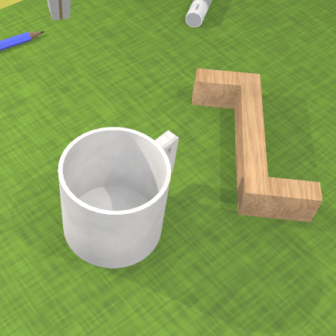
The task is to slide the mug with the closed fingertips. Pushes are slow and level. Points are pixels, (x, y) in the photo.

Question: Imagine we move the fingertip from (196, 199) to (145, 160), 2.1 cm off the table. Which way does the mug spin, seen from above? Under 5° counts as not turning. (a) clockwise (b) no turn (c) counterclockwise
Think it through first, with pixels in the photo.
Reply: In the photo, it goes mostly left.
The center of mass is at (118, 199). Projected to the push's height, it's at (117, 207).
The push's line passes above the center of mass.
Pushing left, above the center of mass, turns it counterclockwise.
Answer: c
